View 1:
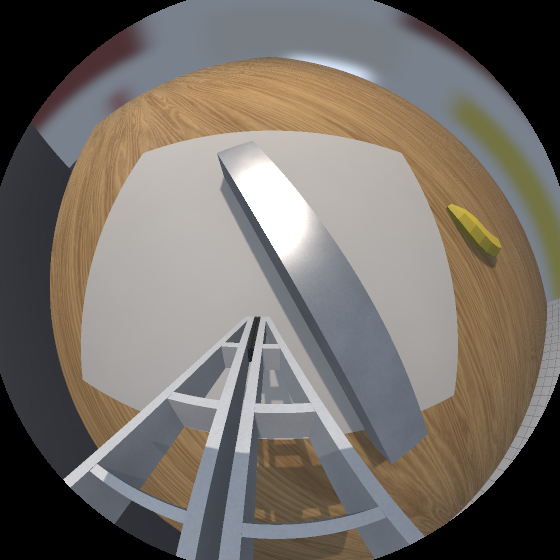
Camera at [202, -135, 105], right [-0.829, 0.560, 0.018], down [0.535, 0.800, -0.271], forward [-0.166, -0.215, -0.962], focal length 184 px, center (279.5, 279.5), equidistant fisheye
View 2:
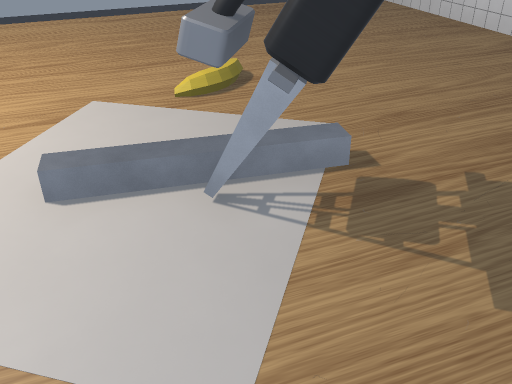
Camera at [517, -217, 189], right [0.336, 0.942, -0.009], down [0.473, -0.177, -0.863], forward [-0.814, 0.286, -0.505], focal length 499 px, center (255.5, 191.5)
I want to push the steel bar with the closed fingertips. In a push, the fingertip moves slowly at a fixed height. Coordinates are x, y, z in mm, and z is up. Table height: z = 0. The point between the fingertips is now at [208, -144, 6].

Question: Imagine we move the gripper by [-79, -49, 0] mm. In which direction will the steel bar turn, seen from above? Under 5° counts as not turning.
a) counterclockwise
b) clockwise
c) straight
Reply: b

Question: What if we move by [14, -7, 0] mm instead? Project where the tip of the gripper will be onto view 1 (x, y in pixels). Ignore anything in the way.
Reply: [229, 325]

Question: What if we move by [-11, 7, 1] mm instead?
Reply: [281, 322]

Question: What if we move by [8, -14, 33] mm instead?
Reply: [211, 298]

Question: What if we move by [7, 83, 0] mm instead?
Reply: [329, 438]
